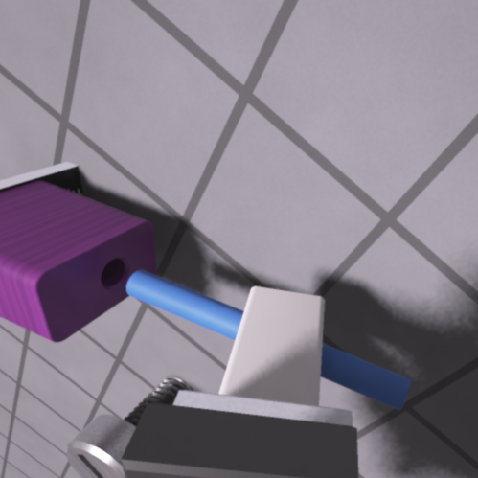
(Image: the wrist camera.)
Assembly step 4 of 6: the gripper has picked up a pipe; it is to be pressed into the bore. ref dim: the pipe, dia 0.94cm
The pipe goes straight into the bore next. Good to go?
Yes. It's lined up and straight, so push it straight in.
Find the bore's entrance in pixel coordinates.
[115, 273]
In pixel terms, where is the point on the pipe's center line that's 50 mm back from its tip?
[272, 339]
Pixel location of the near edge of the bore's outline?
[105, 269]
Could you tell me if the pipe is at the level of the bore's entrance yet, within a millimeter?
no
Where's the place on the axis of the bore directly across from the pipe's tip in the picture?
[137, 282]
